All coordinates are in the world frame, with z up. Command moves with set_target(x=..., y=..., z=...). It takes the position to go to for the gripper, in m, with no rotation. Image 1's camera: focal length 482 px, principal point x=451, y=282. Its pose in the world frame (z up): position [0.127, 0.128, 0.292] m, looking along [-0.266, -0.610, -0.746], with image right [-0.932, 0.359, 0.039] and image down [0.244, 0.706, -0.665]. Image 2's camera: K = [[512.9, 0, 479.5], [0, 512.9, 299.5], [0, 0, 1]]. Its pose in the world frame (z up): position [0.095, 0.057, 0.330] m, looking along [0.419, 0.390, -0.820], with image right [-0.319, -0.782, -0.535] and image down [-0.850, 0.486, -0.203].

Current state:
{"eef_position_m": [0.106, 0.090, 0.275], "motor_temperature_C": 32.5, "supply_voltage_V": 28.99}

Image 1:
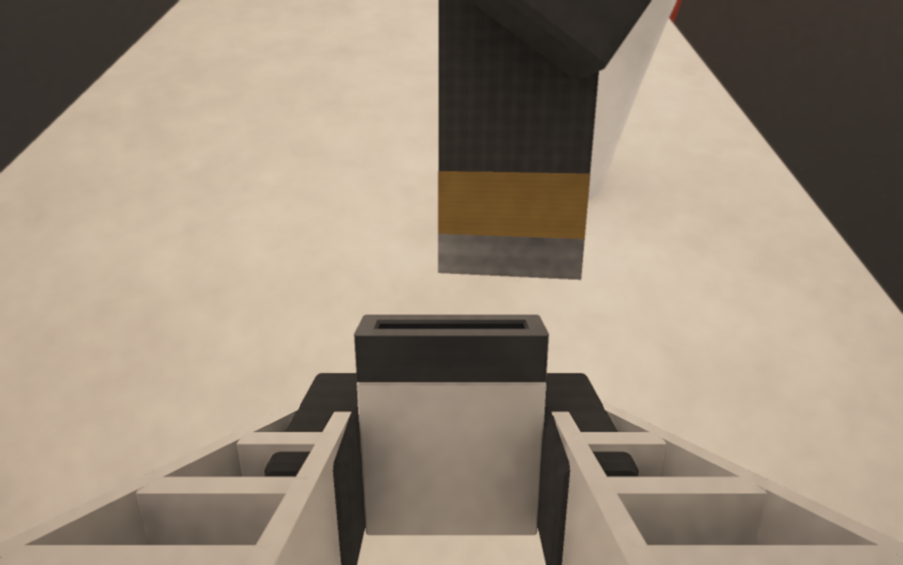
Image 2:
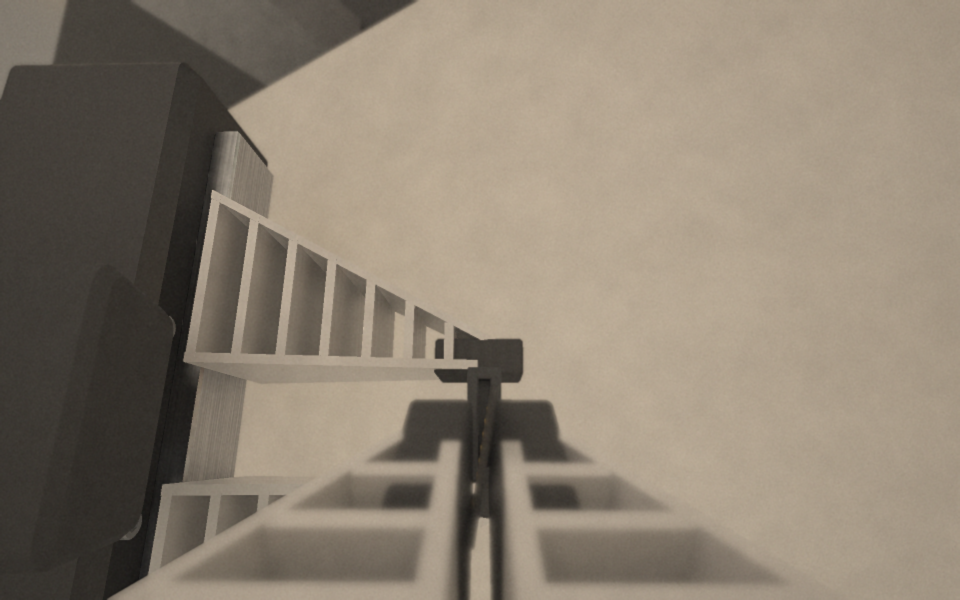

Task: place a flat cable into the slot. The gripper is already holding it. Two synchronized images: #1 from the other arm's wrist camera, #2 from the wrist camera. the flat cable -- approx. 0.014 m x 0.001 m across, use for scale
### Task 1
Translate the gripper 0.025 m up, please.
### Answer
set_target(x=0.106, y=0.090, z=0.300)
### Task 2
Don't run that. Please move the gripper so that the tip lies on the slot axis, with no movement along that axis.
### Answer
set_target(x=0.111, y=0.088, z=0.275)
